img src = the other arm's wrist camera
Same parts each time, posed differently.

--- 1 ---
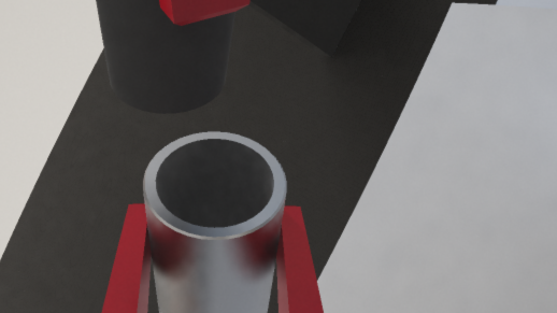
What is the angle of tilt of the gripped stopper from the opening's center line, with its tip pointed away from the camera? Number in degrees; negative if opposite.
1

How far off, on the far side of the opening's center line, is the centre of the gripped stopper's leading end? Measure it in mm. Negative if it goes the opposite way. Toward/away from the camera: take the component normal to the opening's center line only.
5

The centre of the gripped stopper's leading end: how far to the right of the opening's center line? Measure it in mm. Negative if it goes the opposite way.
-8

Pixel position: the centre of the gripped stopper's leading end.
[167, 74]

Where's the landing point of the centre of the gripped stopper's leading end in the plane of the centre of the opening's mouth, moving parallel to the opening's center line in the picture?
[172, 162]

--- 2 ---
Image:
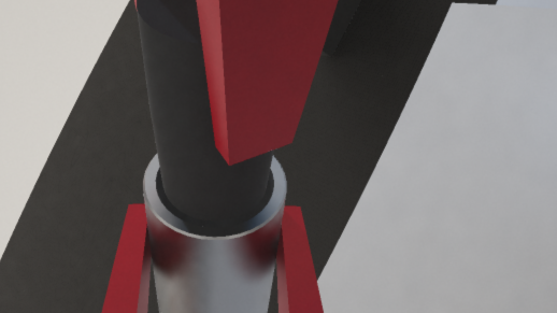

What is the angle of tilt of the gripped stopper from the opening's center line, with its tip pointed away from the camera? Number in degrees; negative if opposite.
0

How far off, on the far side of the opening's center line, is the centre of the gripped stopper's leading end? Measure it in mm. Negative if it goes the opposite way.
0

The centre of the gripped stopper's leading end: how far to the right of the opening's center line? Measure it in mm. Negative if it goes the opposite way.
0

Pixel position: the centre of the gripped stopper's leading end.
[214, 179]

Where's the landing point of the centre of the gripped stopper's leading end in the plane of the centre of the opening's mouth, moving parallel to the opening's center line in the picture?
[214, 180]

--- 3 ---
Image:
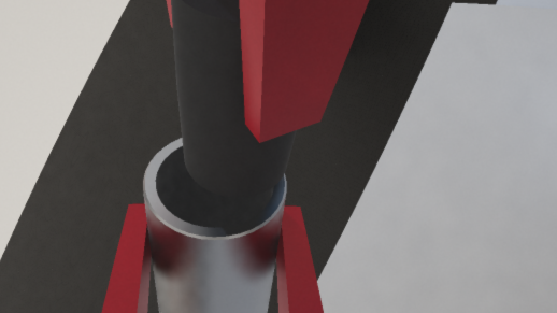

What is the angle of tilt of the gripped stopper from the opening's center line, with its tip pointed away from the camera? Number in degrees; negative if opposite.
2

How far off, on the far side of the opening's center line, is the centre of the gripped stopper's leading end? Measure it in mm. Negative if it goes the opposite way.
4

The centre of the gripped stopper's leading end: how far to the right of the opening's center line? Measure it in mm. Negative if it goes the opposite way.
4

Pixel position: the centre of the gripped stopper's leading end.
[236, 156]

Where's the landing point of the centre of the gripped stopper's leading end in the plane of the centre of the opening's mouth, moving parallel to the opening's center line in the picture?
[235, 166]

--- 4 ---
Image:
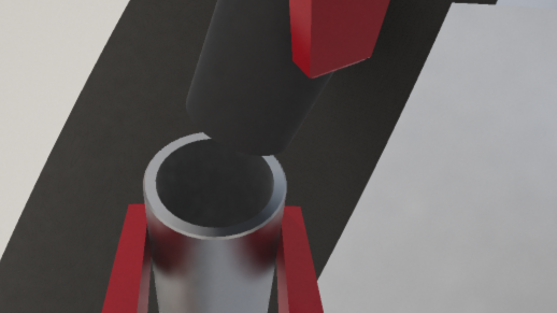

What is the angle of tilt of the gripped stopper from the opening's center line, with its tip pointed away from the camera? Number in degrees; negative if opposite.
-9

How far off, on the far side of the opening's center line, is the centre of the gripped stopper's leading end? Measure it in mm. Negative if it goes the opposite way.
2

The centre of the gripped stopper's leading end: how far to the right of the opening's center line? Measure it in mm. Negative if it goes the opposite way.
4

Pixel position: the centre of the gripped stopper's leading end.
[239, 118]

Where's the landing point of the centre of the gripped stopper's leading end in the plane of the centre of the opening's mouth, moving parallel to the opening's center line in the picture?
[236, 172]

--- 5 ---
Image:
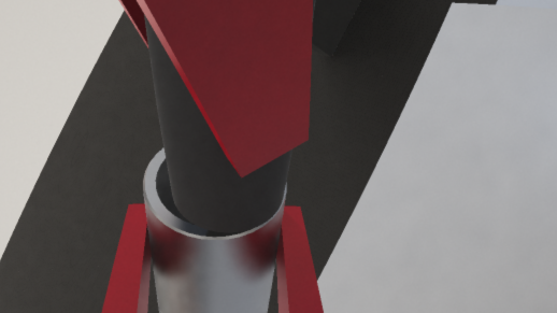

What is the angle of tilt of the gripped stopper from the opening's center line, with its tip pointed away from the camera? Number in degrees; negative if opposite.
-2

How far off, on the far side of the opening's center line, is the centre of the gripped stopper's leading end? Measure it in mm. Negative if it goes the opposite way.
-6

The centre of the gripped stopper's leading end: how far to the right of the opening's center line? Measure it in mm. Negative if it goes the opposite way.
2

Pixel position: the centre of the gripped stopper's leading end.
[228, 189]

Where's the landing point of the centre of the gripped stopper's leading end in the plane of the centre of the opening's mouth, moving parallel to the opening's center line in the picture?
[227, 206]

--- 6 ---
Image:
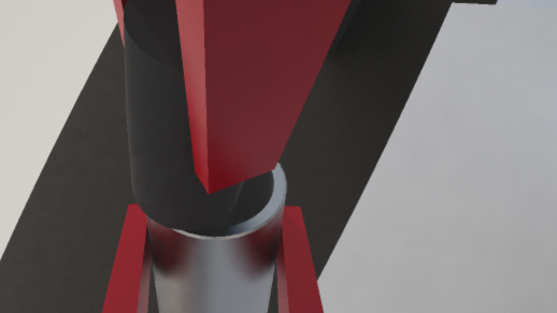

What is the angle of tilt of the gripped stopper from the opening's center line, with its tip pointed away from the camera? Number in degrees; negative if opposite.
6

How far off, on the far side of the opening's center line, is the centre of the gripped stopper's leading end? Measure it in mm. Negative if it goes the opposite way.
-3

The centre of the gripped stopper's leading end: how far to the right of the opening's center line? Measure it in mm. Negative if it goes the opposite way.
-6

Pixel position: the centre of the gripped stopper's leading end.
[185, 185]

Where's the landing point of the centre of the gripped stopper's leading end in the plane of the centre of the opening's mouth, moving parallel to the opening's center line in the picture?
[185, 190]

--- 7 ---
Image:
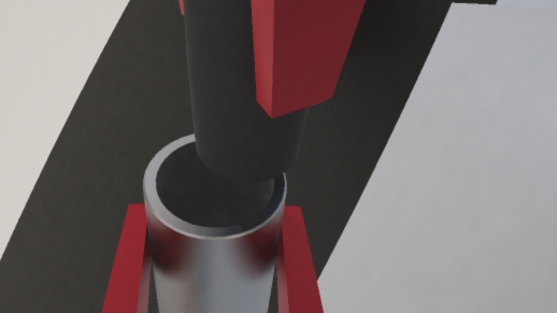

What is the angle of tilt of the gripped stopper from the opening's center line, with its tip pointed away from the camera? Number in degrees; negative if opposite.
0

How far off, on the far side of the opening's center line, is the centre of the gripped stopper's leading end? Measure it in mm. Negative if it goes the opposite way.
6

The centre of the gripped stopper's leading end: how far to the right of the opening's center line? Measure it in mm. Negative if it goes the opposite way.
6

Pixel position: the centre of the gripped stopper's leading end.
[247, 143]

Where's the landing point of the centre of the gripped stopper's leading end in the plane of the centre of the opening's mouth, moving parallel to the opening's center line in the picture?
[246, 159]

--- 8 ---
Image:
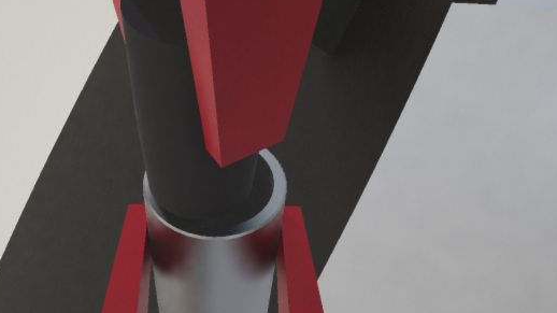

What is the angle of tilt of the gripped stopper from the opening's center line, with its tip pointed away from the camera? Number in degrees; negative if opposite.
2

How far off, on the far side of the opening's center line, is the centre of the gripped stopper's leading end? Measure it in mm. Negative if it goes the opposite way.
0

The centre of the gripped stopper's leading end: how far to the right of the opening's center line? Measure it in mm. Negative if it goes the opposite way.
-3

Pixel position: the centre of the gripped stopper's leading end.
[200, 177]

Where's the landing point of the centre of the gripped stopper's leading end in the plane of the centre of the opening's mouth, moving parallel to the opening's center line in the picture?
[200, 180]
